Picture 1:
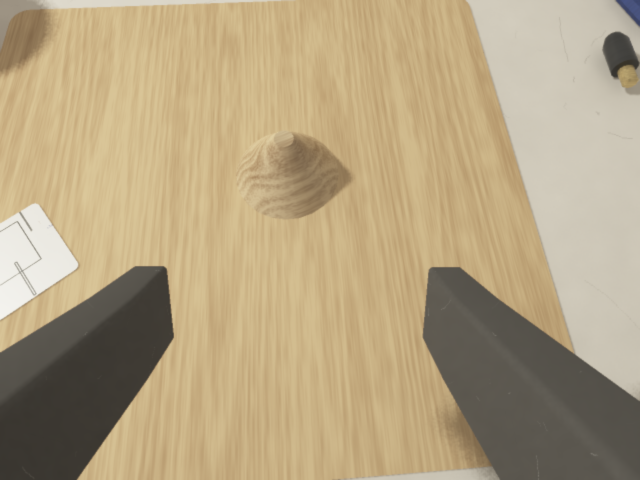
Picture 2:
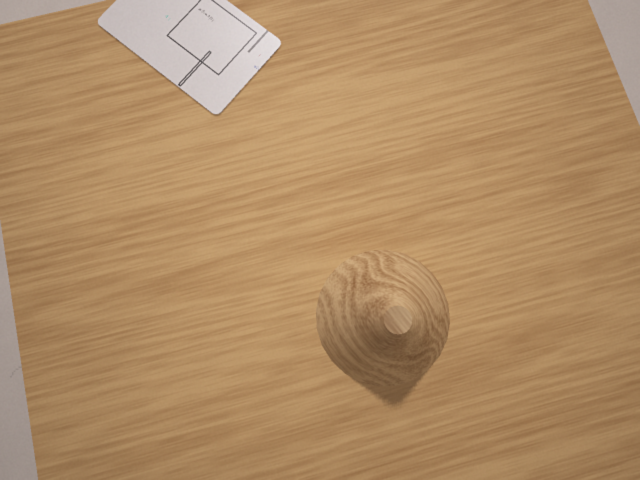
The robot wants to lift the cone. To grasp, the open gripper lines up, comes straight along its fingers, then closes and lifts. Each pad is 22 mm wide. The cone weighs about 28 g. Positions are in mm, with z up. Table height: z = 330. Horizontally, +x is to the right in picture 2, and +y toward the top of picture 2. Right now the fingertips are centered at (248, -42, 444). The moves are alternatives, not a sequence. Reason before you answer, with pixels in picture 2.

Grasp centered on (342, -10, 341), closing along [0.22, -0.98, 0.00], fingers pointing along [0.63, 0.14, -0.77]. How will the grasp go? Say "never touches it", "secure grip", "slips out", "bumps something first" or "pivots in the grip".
Open fingertips: (336, 245) and (372, 400)
Their height above the table: 11 mm
Way in: clear.
The fingers overlap it by 10 mm from their tips.
They meet a corner or a slope.
That's too steep for friction to hold.
Answer: slips out

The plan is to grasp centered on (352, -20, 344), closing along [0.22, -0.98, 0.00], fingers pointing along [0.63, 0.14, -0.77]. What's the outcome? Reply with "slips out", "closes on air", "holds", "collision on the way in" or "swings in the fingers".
Open fingertips: (360, 266) and (398, 426)
Their height above the table: 14 mm
Way in: clear.
The fingers overlap it by 15 mm from their tips.
They meet a corner or a slope.
That's too steep for friction to hold.
Answer: slips out
